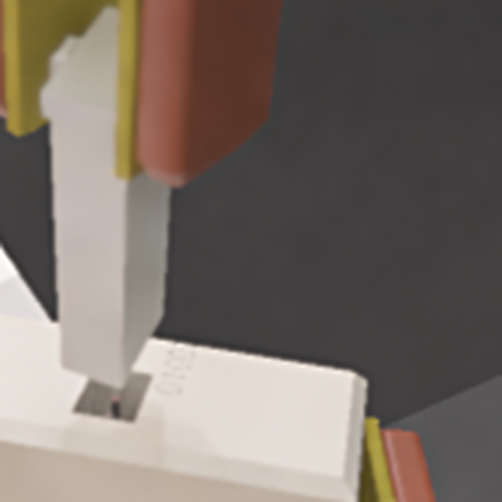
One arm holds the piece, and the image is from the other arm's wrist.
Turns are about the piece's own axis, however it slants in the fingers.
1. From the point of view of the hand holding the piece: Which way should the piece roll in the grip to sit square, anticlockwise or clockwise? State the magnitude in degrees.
14° clockwise
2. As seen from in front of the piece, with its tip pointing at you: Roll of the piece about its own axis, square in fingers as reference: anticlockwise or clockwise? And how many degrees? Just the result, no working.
14° clockwise
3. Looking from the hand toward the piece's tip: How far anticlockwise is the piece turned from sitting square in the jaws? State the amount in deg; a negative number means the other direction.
14
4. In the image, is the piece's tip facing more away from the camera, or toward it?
away
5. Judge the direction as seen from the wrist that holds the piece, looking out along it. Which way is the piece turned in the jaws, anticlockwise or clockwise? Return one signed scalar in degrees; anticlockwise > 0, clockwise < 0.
14
